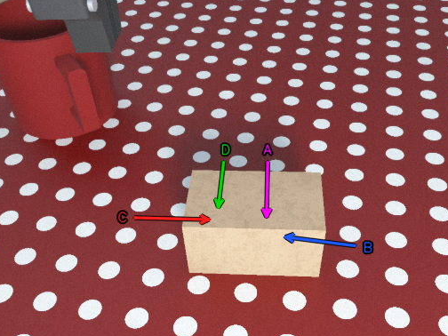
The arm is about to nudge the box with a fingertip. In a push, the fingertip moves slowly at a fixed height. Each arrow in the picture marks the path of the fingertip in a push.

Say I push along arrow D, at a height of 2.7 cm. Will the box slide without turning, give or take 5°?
No.
